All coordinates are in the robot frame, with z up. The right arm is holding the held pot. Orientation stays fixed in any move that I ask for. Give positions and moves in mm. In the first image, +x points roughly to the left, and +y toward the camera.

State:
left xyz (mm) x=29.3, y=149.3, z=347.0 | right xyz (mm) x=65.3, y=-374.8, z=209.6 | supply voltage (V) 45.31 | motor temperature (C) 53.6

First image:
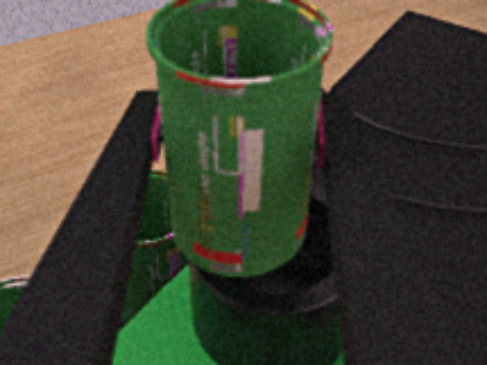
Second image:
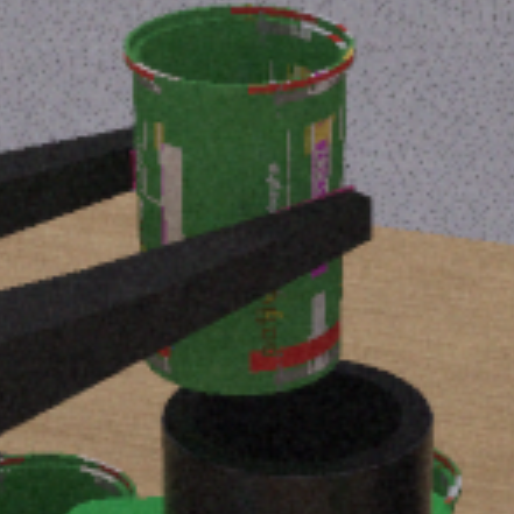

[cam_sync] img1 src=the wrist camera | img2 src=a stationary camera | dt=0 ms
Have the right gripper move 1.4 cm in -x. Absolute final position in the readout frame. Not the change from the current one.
x=51.3, y=-374.8, z=209.6
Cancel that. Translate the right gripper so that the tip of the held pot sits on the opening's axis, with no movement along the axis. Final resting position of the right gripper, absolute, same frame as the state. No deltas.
x=55.0, y=-379.5, z=209.6
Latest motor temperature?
53.6 C
